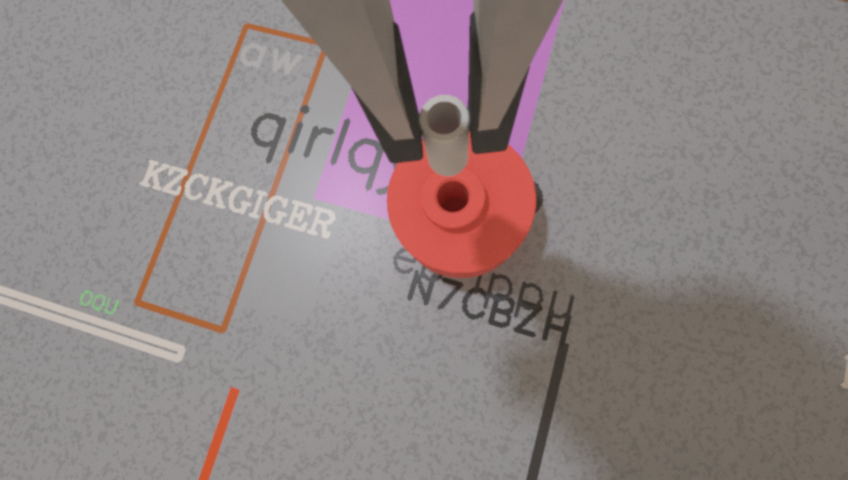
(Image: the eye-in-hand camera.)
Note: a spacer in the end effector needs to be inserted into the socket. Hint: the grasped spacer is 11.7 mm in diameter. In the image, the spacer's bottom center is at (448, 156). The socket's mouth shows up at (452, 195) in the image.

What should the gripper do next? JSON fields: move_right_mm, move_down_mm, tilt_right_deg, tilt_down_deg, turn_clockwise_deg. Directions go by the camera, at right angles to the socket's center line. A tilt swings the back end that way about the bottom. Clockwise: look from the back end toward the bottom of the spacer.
{"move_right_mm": 0.3, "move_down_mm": -0.2, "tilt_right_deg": 0, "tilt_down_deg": 0, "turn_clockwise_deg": 0}
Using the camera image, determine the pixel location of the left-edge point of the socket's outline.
(436, 196)
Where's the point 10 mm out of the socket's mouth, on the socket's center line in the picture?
(452, 188)
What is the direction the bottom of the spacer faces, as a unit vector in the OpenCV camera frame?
[0.06, 0.17, 0.98]
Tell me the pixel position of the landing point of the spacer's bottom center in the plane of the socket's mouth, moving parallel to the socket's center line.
(452, 196)
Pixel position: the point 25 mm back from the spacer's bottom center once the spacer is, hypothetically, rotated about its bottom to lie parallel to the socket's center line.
(444, 118)
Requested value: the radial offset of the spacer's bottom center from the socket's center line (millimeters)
0 mm
